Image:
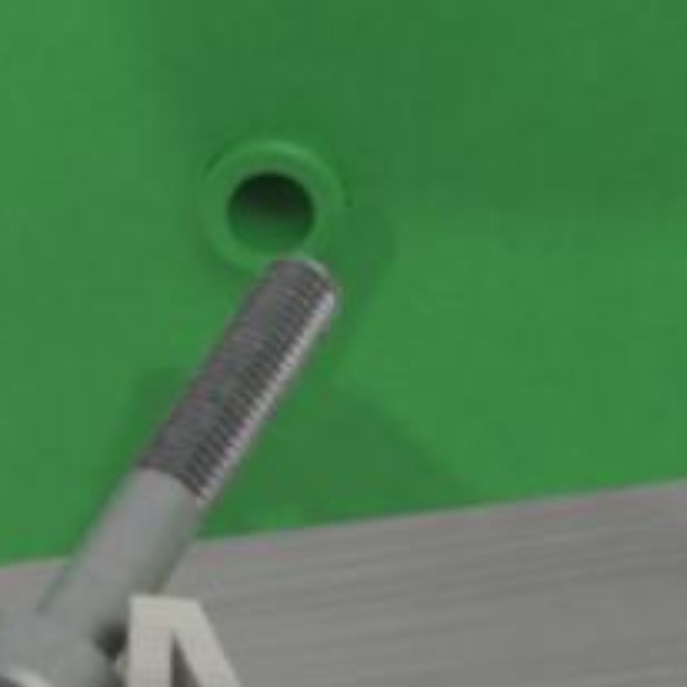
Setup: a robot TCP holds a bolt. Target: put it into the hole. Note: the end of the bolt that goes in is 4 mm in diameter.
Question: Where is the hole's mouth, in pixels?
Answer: [270, 214]
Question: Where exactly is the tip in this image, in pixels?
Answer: [302, 289]
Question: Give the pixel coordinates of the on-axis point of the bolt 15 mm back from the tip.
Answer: [163, 501]
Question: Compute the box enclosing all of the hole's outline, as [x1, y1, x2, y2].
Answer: [226, 172, 314, 255]
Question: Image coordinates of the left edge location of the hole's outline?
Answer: [226, 204]
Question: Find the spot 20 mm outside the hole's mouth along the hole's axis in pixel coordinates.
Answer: [218, 414]
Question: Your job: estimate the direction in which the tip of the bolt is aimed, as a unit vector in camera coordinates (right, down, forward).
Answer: [0.46, -0.72, 0.52]
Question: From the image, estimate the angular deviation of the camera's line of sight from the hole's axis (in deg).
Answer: 27
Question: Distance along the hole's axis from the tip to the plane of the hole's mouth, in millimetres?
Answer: 14.1 mm
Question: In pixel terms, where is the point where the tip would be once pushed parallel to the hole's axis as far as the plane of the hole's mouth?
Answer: [331, 157]
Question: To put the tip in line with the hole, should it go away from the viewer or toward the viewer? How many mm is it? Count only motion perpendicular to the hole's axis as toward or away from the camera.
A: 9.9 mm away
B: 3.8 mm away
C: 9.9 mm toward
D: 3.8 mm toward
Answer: B
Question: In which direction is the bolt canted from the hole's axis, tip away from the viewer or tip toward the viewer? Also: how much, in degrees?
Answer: 14 deg toward
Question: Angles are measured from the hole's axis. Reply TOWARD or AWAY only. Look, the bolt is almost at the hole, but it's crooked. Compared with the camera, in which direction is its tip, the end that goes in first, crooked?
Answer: TOWARD
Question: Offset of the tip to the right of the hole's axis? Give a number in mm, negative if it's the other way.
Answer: 2.4
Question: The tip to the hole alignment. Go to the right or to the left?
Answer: left
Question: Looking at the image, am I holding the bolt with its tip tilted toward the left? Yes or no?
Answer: No
